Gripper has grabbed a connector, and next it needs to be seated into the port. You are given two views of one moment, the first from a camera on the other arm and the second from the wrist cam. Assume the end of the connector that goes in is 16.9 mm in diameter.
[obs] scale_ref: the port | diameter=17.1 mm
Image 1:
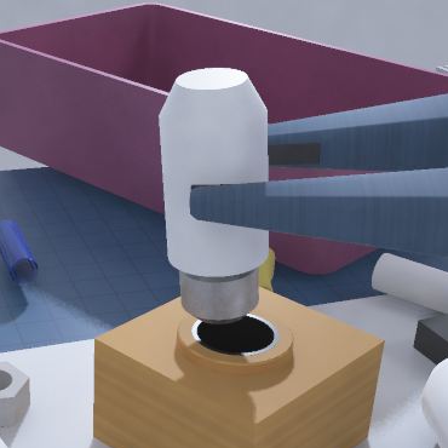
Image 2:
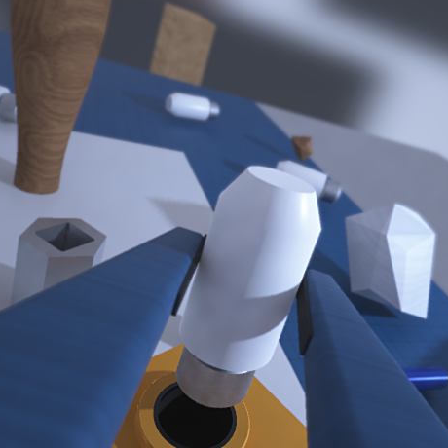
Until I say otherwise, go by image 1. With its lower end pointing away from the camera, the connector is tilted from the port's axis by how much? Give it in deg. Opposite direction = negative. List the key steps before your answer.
Lower end at (220, 310)
50 mm back along its center line: (211, 87)
If it were straight, that would be at (238, 86)
The difference has a component of 1.5 px towards the camera
At about 1.5 px/mm, that's 1.5 / 1.5 = 1.0 mm
Its tail end leans asin(1.0 / 50) = 1° that way, so its lower end points away from the camera
Answer: +1

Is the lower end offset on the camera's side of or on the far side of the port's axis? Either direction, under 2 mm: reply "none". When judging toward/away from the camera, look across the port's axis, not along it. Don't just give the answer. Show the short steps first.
Image 1: lower end at (220, 310), port at (235, 333)
Image 2: lower end at (209, 387), port at (196, 413)
Let g be the gap along the axis, d the offset away from image 1's camera, and s the offset to the right in image 1
s ≈ -3.7 mm
In image 1 it looks 4.6 mm out along the axis: 0.87 g + 0.5 d = 4.6
In image 2 it looks 0.8 mm across the axis (right is positive): 1.0 d + 0.08 s = 0.8
Solving: g = 4.7 mm, d = 1.1 mm
Answer: none

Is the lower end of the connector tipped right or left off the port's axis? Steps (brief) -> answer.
Lower end at (220, 310)
50 mm back along its center line: (211, 87)
If it were straight, that would be at (238, 86)
The difference has a component of 26.4 px left
At about 5.14 px/mm, that's 26.4 / 5.14 = 5.1 mm
Its tail end leans asin(5.1 / 50) = 6° that way, so its lower end points right
Answer: right

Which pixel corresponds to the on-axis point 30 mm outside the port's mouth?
(246, 207)

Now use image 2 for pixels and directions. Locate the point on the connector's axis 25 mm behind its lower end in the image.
(241, 295)

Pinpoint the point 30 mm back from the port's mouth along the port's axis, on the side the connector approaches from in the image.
(235, 310)

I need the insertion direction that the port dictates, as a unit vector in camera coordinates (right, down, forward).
[-0.33, 0.87, 0.38]

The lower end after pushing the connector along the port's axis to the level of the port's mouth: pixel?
(204, 401)

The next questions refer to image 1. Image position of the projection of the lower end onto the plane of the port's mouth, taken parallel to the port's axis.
(218, 329)

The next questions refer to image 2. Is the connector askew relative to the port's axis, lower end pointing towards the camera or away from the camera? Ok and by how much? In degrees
6° towards

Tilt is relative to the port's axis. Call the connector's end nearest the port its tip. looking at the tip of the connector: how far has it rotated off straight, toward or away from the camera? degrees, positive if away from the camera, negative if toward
-6°
